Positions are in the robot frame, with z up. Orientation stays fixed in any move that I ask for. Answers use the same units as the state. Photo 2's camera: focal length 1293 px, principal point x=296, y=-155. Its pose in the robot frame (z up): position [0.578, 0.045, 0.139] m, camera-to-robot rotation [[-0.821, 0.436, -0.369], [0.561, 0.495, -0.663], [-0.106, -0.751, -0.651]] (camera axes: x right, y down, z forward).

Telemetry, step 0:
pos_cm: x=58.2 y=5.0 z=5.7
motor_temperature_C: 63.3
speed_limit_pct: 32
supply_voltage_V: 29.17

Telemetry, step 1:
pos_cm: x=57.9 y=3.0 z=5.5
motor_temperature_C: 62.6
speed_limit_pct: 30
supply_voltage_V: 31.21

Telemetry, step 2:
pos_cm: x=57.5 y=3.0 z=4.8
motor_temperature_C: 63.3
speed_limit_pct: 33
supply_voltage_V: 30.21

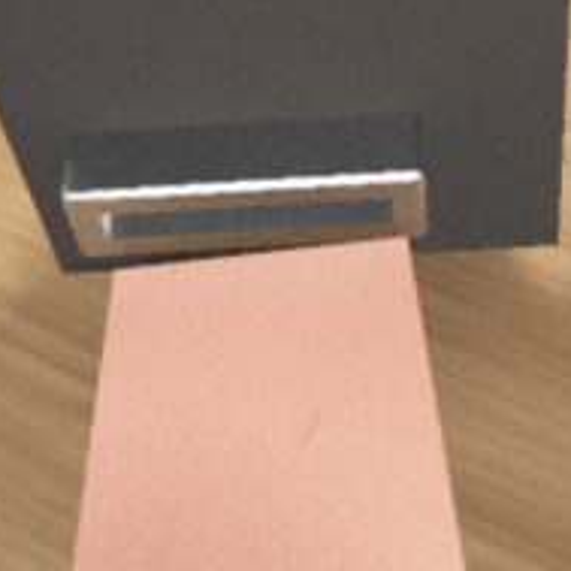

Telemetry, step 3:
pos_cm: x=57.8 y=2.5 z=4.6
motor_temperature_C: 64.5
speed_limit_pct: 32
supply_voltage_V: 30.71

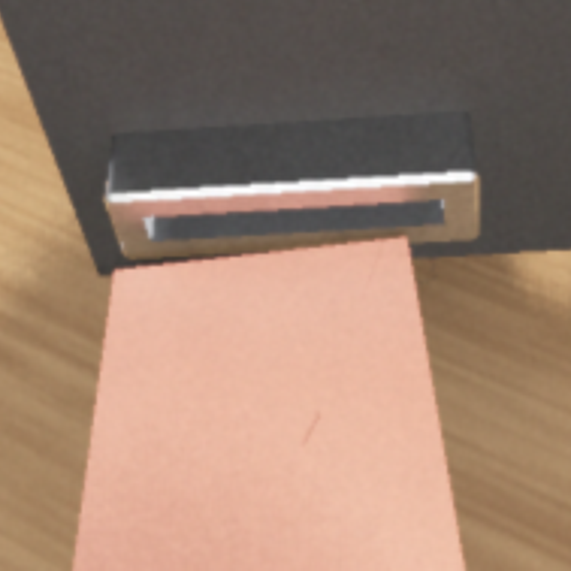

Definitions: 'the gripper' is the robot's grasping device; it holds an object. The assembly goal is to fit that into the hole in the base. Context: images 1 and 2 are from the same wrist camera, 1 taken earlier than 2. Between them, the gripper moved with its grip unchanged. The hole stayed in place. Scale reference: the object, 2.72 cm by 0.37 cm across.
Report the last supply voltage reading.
30.71 V

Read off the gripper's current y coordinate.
2.5 cm

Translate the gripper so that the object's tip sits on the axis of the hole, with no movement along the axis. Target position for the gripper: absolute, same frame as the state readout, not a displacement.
x=57.5 y=2.7 z=5.0
